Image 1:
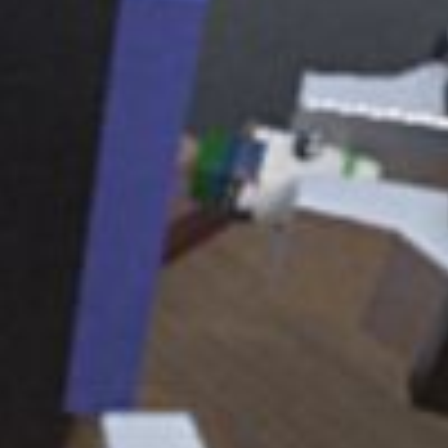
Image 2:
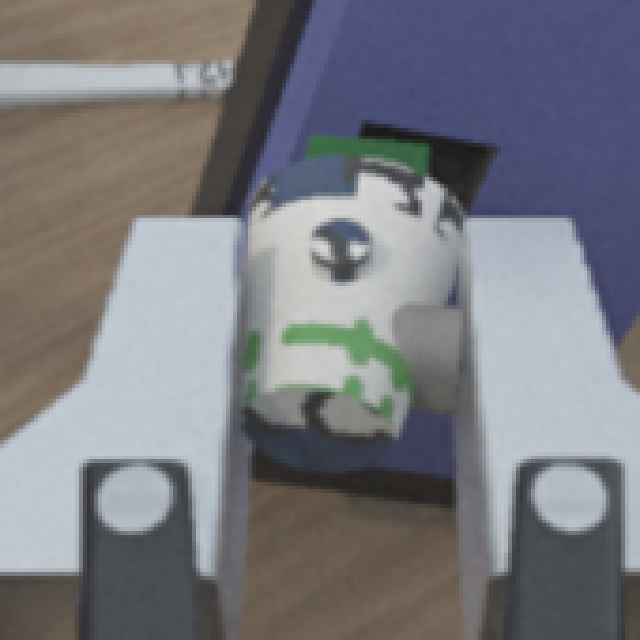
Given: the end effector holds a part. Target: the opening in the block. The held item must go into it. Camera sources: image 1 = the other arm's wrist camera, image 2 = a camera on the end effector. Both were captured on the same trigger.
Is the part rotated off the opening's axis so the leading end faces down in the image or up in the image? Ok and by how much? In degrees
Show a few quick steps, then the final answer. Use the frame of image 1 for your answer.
Leading end at (196, 165)
10 mm back along its center line: (257, 175)
If it were straight, that would be at (257, 174)
The difference has a component of 1.0 px down in the image
At about 6.06 px/mm, that's 1.0 / 6.06 = 0.2 mm
Its rear end leans asin(0.2 / 10) = 1° that way, so its leading end points up in the image
=> up, 1°
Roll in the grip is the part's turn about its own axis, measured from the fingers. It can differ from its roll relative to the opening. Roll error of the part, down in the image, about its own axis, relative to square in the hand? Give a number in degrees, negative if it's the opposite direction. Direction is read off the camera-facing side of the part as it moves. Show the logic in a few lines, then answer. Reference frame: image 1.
Across its leading end, its midline runs from (195, 181) to (197, 149)
Square in the fingers, that would run from (195, 181) to (197, 149)
So it's rolled about 0°
=> 0
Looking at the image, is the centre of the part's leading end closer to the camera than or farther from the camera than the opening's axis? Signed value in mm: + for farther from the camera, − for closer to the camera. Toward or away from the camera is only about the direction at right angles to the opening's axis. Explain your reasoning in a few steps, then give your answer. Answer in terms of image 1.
Image 1: leading end at (196, 165), opening at (177, 162)
Image 2: leading end at (369, 170), opening at (416, 170)
Let g be the gap along the axis, d the offset away from image 1's camera, and s the offset downward in image 1
s ≈ 0.1 mm
In image 1 it looks 3.2 mm out along the axis: 1.0 g = 3.2
In image 2 it looks -4.1 mm across the axis (right is positive): 0.73 d - 0.68 s = -4.1
Solving: g = 3.2 mm, d = -5.5 mm
=> -5.5
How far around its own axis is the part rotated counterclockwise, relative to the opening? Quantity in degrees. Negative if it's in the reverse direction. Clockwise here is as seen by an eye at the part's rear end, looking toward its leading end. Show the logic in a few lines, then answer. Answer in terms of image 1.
Across its leading end, its midline runs from (195, 181) to (197, 149)
Matched to the opening, that would run from (194, 184) to (199, 146)
So it's rolled about 16° counterclockwise
=> +16
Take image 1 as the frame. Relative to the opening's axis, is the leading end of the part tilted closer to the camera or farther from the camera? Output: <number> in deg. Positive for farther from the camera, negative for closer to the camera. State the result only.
+10
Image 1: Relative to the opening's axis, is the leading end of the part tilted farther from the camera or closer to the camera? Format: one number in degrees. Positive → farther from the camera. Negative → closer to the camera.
+10
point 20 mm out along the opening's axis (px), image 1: (296, 180)
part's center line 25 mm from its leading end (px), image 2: (324, 393)
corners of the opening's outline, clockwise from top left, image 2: (367, 125), (493, 149), (462, 212), (341, 189)
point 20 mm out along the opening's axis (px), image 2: (424, 352)
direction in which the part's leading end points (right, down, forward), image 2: [0.13, -0.59, 0.80]
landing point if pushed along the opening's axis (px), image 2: (369, 143)
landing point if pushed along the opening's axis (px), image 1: (177, 162)
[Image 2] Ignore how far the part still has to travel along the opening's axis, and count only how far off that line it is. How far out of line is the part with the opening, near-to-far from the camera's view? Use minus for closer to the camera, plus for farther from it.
-3.6 mm
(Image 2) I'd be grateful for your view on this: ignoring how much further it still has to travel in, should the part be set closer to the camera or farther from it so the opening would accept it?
farther
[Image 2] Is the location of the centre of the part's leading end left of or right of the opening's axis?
left
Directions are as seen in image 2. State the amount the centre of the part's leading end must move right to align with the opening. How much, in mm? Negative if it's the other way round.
+4.2
